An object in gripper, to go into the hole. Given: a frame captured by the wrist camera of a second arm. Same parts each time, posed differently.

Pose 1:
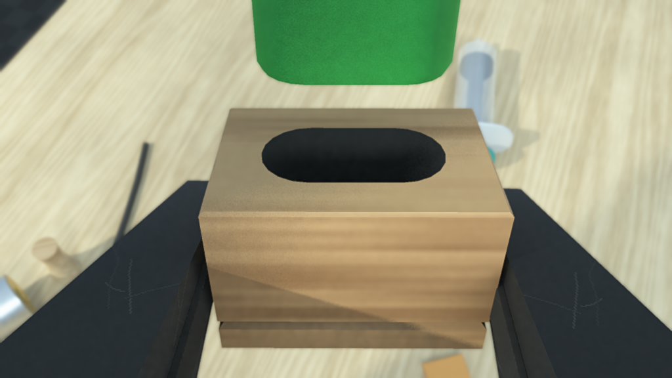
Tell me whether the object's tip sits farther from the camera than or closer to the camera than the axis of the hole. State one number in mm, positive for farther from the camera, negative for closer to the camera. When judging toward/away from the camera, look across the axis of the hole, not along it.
-0.3
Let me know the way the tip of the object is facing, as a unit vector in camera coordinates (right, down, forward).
[0.00, 0.80, 0.60]

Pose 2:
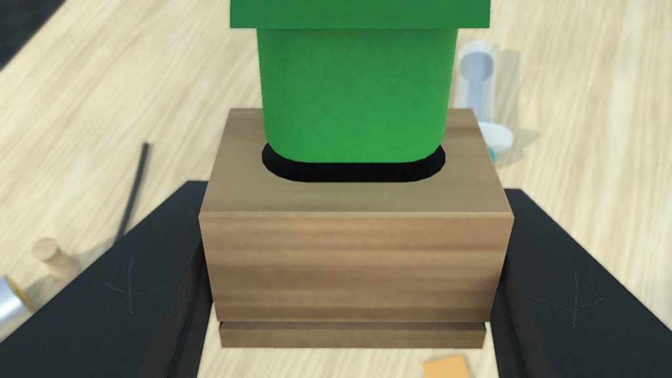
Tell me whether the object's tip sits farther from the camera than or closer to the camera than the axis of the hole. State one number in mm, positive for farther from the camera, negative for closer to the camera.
0.0
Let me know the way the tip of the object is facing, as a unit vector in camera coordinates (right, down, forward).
[0.00, 0.80, 0.60]

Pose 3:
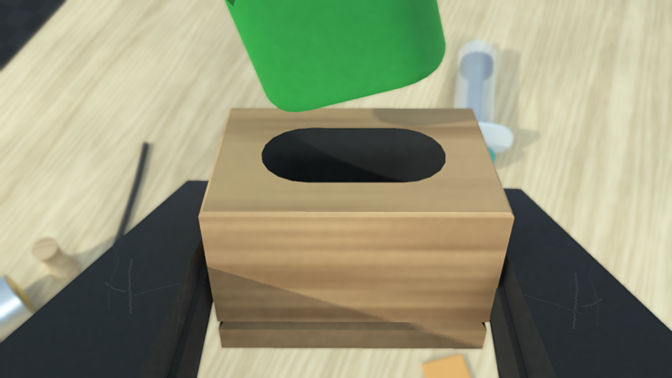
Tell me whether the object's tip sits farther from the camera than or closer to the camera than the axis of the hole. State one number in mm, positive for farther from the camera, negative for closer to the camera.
2.1
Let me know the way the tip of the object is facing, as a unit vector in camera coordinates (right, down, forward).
[0.30, 0.74, 0.60]

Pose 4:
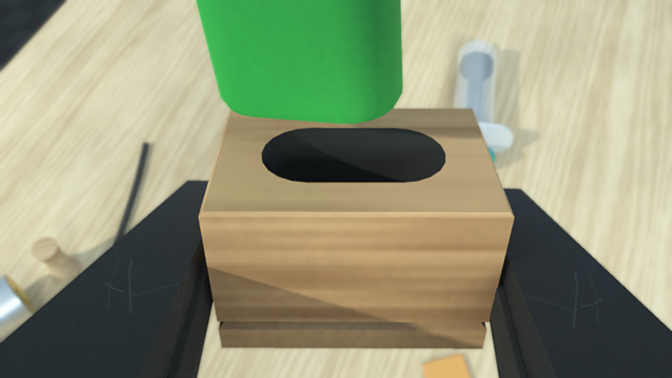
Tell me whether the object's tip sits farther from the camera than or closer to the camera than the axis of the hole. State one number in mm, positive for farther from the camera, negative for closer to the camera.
0.1
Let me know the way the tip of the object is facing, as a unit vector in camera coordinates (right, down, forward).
[0.10, 0.77, 0.63]

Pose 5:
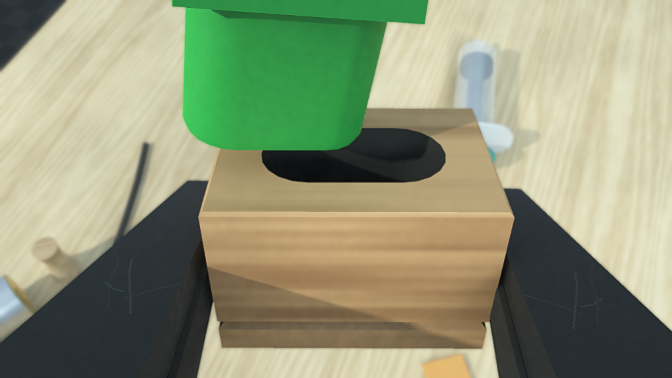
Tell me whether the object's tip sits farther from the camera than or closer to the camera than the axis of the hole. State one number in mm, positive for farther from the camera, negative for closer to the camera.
0.7
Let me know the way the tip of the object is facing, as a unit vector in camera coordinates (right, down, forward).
[-0.17, 0.79, 0.59]
